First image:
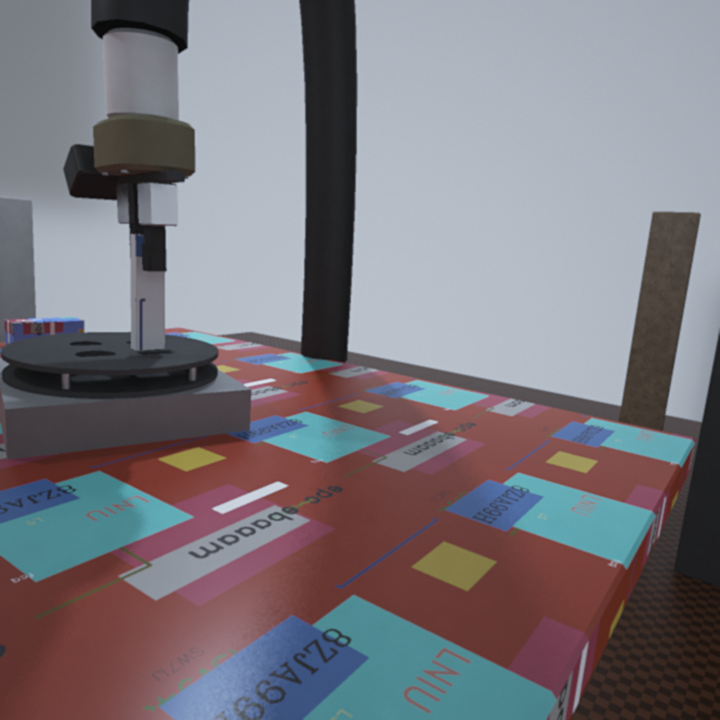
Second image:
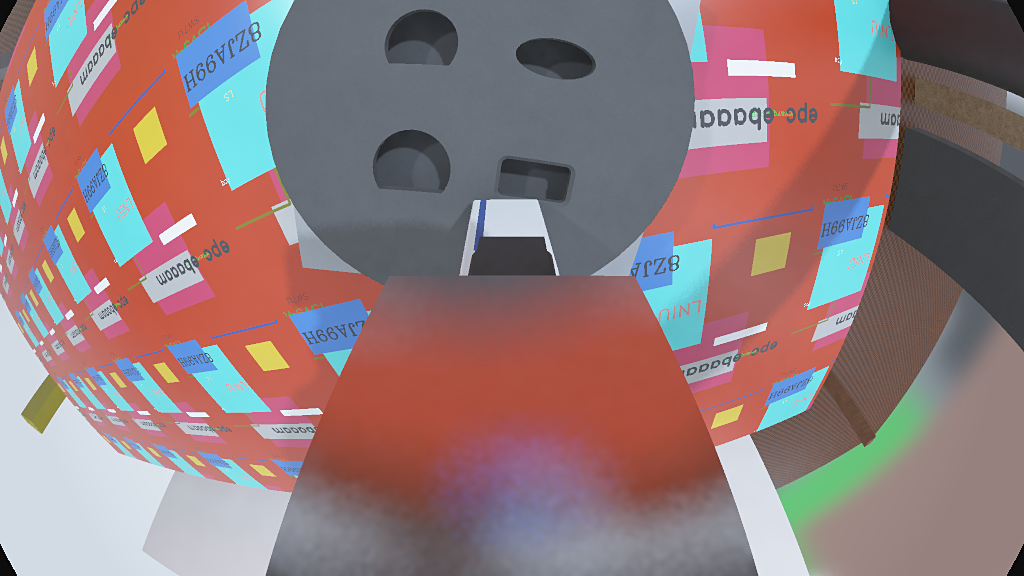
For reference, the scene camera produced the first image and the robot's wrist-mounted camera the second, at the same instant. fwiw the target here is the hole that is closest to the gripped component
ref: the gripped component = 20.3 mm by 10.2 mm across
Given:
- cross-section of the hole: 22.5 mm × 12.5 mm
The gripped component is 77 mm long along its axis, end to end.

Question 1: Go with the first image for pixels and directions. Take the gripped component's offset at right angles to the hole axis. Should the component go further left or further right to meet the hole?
right

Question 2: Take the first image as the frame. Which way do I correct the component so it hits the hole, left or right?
right

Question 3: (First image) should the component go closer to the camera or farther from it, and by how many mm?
farther from the camera, 12 mm

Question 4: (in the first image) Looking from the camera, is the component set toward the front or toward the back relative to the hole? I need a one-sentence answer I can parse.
It is set toward the front.

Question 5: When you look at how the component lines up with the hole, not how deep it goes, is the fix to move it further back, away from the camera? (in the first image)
Yes
